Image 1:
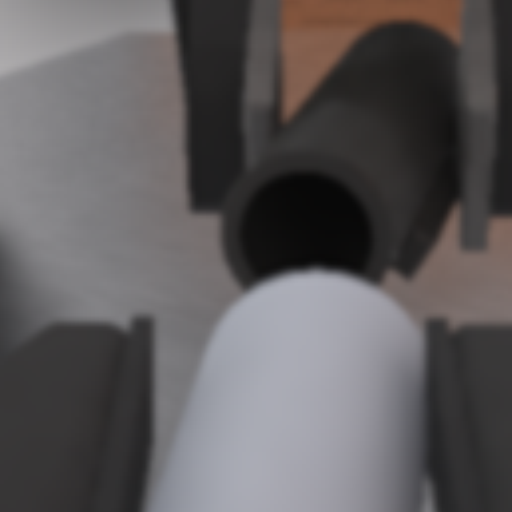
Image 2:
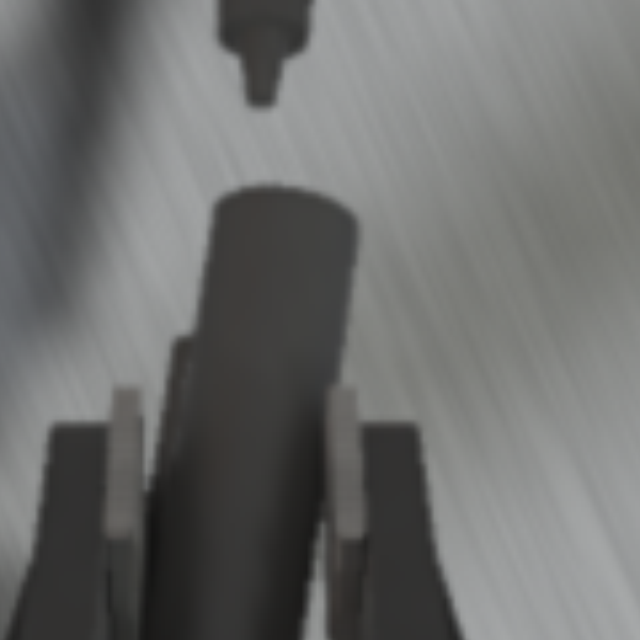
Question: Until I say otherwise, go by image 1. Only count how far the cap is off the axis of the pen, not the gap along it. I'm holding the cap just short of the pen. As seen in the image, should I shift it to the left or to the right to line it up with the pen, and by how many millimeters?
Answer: To the right, 3.2 mm
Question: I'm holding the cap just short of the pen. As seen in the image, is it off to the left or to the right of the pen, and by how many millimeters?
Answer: To the left, 3.2 mm
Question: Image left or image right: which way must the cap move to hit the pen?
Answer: Image right
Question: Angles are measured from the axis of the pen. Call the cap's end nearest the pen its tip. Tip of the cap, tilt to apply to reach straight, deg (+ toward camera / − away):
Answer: 2°
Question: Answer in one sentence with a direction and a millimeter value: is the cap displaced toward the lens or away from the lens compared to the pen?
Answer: It is displaced 1.4 mm toward the lens.
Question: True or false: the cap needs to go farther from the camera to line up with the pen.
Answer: True
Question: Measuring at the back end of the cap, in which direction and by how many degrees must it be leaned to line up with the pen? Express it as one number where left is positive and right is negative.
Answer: +6°
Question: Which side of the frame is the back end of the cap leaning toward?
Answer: Right
